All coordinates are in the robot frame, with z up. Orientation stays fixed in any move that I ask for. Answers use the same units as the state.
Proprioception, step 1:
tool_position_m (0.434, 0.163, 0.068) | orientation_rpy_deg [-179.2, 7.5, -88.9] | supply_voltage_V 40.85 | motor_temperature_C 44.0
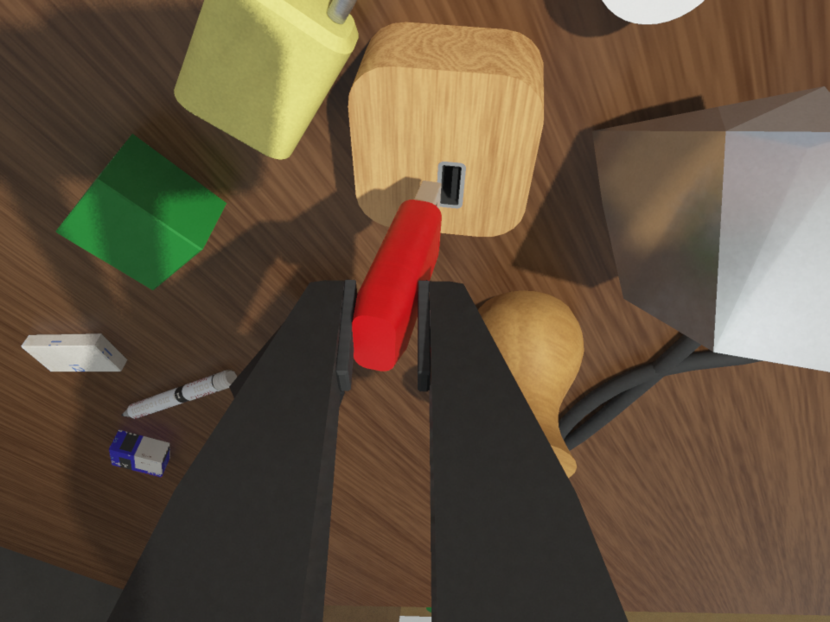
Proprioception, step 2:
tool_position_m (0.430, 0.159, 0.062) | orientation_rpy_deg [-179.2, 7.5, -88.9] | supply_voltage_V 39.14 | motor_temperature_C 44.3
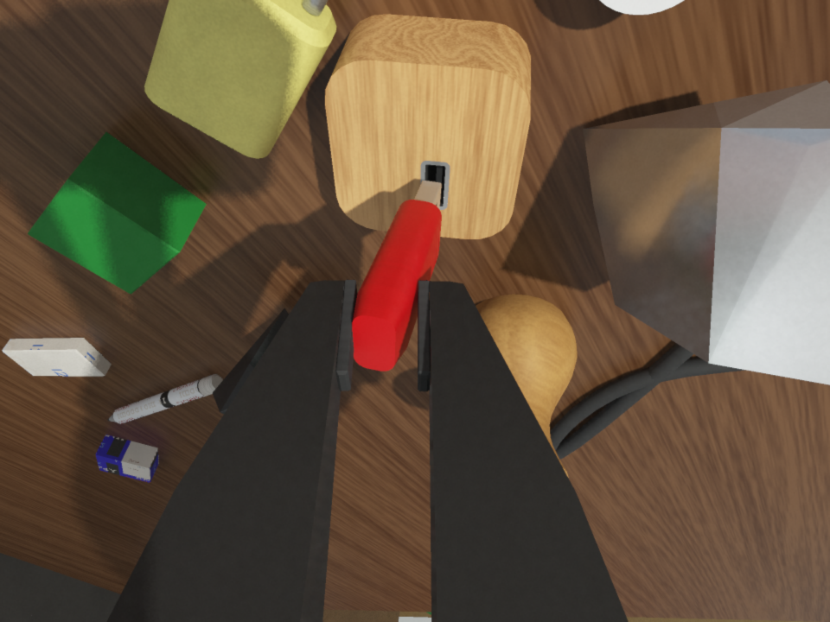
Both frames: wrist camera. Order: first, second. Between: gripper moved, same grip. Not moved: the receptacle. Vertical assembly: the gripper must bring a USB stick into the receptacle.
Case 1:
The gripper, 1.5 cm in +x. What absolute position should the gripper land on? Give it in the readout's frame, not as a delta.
(0.445, 0.159, 0.062)
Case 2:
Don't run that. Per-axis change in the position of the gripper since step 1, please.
(-0.004, -0.004, -0.006)
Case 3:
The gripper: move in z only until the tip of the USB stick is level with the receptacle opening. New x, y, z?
(0.430, 0.159, 0.056)
